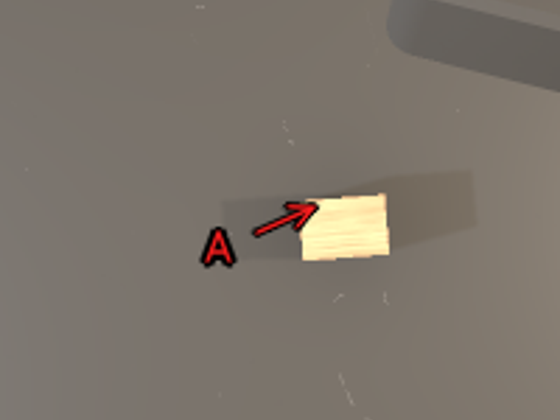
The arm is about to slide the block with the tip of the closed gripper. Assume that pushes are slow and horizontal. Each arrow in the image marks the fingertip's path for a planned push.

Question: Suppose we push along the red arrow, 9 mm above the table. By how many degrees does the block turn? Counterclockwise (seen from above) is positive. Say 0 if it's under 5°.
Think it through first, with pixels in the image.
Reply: The push goes from (256, 232) to (313, 207).
In the image, it goes mostly right.
The center of mass is at (343, 227).
The push's line passes above the center of mass.
Pushing right, above the center of mass, turns it clockwise.
Answer: -45
